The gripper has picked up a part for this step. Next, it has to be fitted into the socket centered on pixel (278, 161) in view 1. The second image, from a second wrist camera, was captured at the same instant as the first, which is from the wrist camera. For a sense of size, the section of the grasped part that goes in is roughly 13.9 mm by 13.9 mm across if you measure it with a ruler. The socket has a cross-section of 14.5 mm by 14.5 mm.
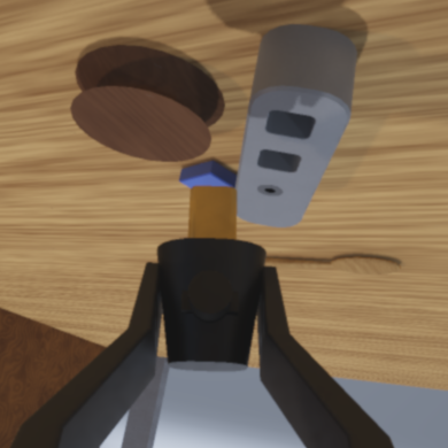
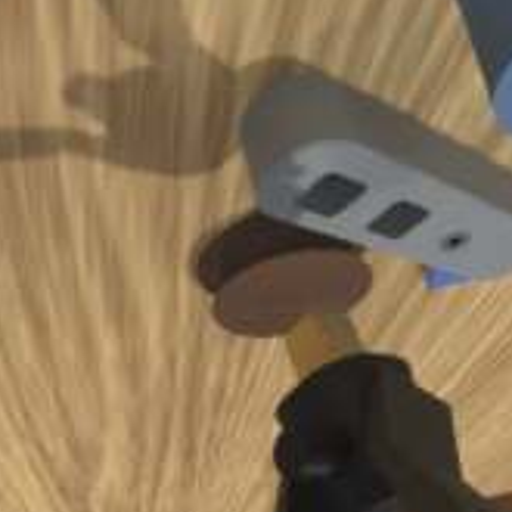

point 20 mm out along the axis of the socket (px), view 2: [421, 282]

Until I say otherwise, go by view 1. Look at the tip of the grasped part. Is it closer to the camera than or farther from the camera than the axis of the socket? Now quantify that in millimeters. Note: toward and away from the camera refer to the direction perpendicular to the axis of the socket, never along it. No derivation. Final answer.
closer, 22 mm

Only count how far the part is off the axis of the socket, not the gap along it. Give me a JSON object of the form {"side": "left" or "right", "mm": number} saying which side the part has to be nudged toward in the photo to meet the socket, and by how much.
{"side": "right", "mm": 19}
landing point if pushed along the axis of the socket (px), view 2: [292, 242]
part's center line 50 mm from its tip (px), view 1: [207, 364]
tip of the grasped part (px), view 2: [316, 328]
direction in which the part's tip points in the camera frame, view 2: [-0.37, -0.78, 0.51]
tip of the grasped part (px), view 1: [213, 194]
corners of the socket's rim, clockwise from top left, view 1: [260, 148], [302, 155], [295, 173], [256, 166]
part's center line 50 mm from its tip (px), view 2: [394, 509]
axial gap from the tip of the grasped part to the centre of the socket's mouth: 26 mm
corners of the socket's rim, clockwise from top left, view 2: [362, 229], [399, 198], [434, 212], [397, 241]
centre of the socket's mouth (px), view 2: [398, 220]
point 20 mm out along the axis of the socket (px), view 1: [270, 213]

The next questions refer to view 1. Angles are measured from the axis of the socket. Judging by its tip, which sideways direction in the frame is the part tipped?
Left

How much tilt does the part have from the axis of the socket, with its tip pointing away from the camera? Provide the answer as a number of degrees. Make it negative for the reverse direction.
-0.1
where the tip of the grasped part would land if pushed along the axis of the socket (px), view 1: [228, 120]

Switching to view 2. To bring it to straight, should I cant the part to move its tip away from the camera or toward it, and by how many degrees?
Tip toward the camera, 5.1°

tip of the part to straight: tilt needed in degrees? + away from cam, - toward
-5.1°
